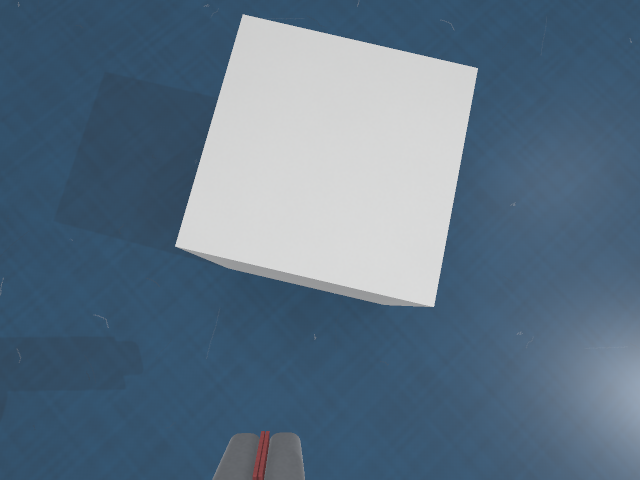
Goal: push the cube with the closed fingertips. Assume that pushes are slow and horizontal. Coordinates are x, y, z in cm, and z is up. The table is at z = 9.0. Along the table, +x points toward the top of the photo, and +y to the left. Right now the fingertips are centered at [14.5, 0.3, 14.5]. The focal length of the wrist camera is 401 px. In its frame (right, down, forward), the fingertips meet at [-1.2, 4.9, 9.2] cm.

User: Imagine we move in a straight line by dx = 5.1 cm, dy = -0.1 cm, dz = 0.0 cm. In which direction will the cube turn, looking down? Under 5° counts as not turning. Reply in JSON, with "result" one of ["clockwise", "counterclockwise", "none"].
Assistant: {"result": "clockwise"}

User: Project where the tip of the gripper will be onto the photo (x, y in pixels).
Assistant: [273, 235]

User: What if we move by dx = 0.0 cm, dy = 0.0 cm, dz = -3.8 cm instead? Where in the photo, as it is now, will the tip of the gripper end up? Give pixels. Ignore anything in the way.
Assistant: [278, 409]

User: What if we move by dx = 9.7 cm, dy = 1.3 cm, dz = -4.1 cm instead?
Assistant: [247, 128]

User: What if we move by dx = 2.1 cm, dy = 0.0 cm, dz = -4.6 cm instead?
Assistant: [281, 340]
